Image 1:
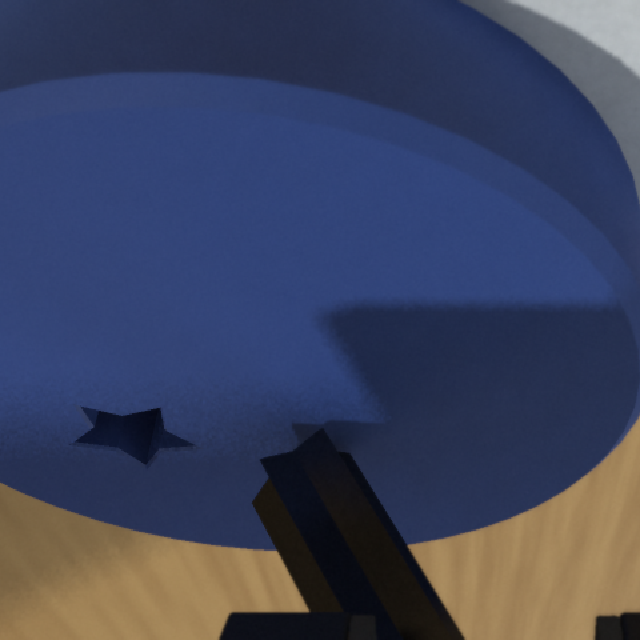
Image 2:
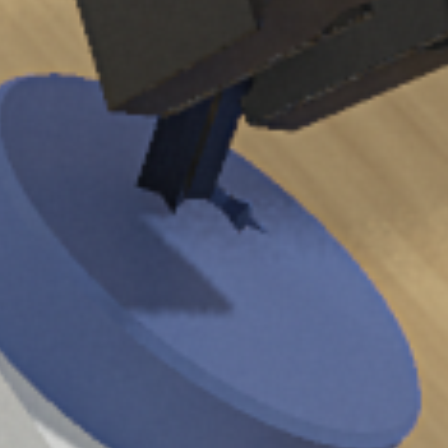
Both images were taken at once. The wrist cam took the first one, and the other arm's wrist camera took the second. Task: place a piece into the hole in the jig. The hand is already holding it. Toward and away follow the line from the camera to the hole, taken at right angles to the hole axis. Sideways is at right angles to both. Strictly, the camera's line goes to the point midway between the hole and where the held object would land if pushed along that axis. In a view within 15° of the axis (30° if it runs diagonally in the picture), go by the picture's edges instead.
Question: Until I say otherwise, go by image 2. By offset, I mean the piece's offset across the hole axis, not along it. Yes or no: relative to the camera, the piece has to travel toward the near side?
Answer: No
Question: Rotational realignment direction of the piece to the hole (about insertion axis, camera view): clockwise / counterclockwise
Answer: clockwise
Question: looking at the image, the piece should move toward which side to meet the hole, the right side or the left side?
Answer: the right side
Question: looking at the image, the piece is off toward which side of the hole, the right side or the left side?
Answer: the left side
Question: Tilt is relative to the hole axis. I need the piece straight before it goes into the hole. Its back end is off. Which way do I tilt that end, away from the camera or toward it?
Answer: Away from the camera.
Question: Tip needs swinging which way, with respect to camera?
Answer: Toward the camera.
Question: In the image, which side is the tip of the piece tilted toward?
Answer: Right
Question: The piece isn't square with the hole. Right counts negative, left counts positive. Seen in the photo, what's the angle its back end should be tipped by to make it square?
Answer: -12°
